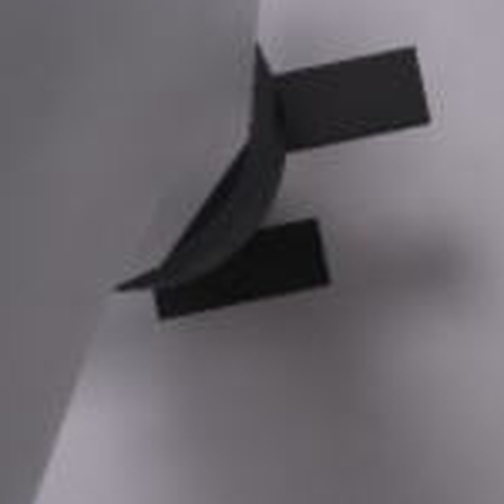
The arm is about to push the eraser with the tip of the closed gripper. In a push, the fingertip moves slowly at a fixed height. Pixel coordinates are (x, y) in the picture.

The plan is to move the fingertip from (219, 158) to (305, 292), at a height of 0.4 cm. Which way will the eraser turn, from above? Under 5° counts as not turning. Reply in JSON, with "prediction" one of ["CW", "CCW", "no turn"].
{"prediction": "CW"}

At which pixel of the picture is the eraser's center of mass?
(240, 269)

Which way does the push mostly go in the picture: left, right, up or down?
down
